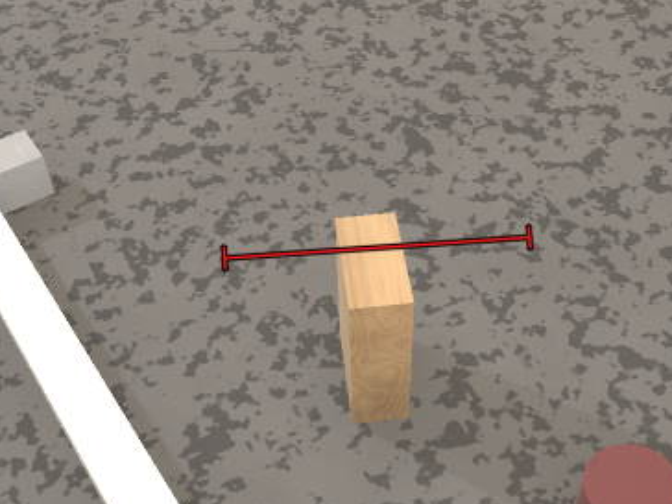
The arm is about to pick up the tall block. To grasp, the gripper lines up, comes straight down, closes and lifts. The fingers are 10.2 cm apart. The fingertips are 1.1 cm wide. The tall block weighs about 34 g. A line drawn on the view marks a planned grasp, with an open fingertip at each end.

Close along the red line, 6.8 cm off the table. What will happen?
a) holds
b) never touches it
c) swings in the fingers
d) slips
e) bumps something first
b
